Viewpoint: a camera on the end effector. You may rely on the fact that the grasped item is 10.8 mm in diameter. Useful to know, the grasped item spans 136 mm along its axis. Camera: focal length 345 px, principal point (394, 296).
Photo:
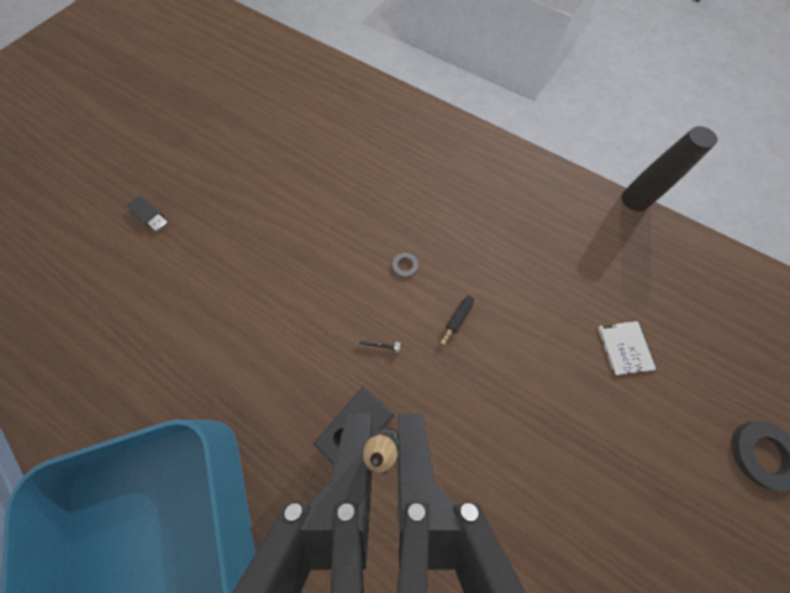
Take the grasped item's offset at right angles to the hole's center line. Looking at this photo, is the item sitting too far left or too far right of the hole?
It's sitting too far right.
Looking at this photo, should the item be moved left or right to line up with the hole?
It should be moved left.
